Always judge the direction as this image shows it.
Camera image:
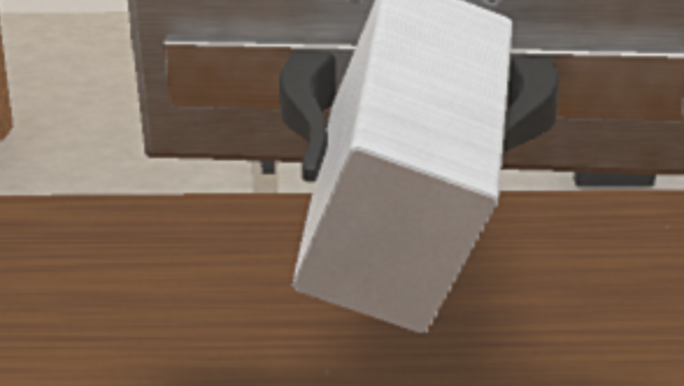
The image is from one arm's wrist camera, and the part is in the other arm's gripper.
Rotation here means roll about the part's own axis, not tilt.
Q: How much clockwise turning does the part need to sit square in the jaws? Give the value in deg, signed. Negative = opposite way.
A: -22
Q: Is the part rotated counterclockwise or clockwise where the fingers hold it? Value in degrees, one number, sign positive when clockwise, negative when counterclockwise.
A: +22
